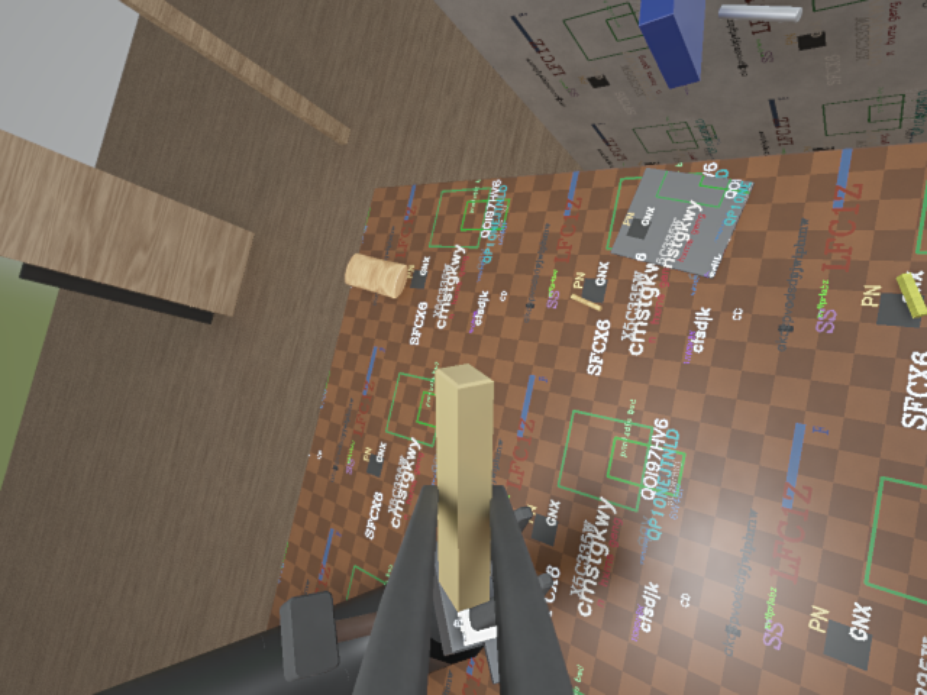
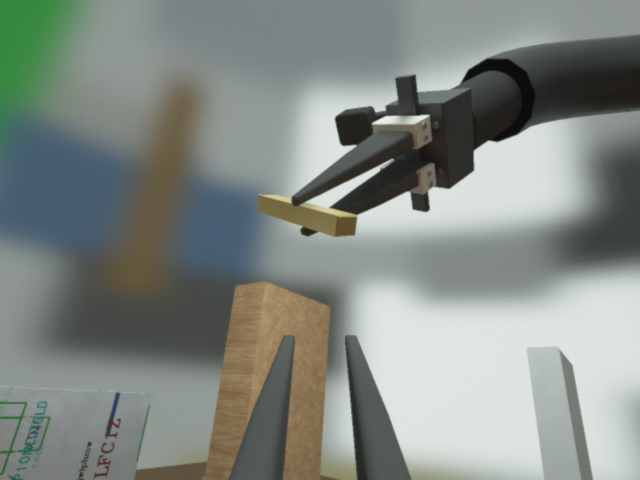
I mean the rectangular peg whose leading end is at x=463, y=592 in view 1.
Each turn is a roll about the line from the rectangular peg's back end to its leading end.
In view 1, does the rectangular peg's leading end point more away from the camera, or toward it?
Away
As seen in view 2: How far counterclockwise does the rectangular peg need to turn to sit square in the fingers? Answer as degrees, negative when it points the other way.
26
